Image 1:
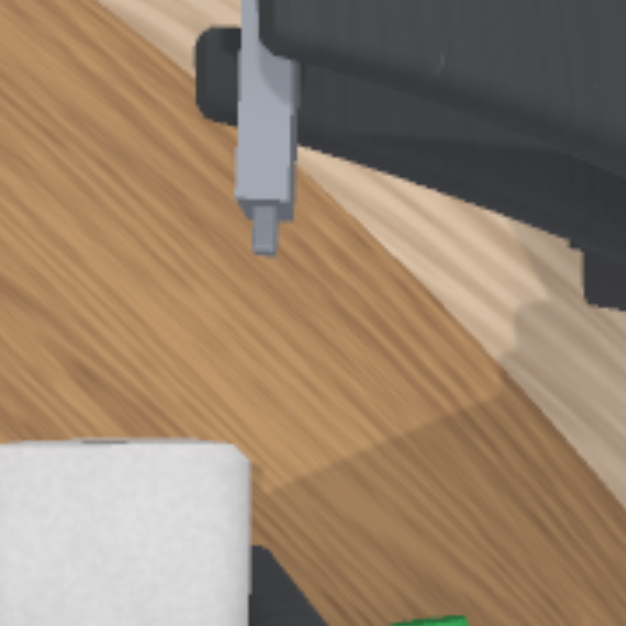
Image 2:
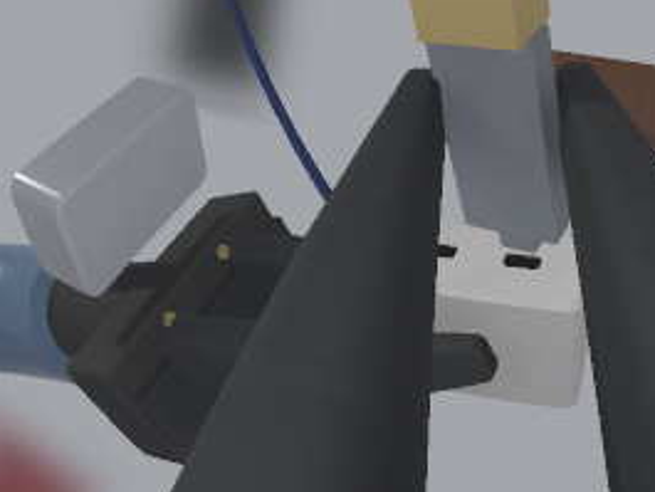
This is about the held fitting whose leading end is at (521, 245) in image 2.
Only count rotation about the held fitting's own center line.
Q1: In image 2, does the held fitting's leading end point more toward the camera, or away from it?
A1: away

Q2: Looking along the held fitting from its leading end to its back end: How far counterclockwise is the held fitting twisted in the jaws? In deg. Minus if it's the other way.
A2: 27

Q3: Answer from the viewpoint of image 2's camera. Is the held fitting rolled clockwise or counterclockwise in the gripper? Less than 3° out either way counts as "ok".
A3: clockwise
